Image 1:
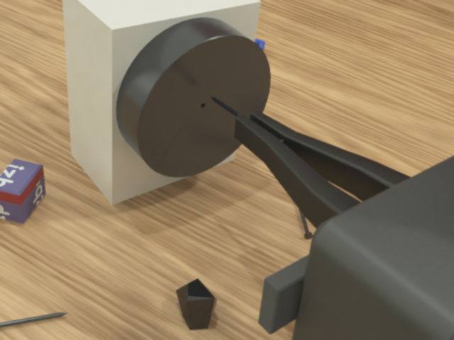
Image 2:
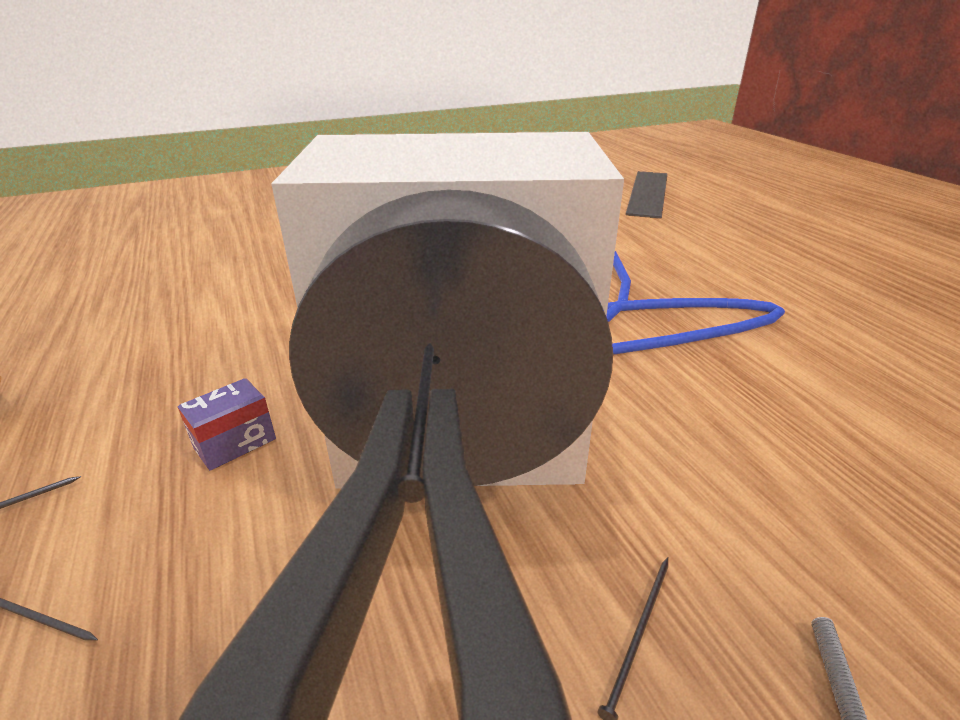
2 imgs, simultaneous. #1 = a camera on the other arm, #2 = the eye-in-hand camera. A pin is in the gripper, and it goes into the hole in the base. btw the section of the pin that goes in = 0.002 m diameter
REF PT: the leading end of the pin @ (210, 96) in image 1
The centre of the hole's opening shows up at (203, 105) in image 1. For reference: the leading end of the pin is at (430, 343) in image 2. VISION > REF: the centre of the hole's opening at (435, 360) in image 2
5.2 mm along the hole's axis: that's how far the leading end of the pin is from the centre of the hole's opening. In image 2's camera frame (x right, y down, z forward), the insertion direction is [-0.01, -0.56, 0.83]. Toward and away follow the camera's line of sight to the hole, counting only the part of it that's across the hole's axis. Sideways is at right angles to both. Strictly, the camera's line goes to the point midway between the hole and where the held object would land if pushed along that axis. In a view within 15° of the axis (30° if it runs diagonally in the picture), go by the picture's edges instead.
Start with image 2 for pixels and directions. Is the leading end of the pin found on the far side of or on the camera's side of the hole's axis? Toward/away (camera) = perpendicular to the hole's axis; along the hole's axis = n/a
Camera's side
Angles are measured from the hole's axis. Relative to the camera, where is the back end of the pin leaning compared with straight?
Toward the camera
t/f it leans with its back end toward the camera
true
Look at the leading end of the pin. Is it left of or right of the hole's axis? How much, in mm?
Left, 1.5 mm
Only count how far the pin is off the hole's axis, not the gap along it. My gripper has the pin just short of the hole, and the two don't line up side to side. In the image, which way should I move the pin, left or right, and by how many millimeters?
Right, 1.5 mm
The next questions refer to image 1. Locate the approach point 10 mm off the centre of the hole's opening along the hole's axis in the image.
(215, 116)
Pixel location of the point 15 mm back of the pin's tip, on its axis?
(231, 110)
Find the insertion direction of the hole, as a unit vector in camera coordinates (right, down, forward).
[-0.60, -0.56, 0.57]
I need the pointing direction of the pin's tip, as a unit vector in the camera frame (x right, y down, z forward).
[-0.61, -0.48, 0.63]
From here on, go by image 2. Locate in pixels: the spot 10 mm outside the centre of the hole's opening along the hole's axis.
(432, 385)
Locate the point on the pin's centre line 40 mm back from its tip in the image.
(415, 458)
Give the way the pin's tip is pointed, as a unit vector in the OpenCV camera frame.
[-0.02, -0.48, 0.88]
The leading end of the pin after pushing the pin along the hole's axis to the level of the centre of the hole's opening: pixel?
(431, 330)
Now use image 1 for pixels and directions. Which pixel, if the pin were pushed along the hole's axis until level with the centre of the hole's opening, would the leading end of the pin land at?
(203, 91)
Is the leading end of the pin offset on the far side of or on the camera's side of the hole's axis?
Camera's side
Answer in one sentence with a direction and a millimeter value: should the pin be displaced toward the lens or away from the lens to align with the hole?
It should be displaced 5.8 mm away from the lens.
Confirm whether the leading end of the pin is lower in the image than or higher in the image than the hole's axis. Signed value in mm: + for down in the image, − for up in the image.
-5.3
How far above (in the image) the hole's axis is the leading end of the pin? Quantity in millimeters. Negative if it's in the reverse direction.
5.3
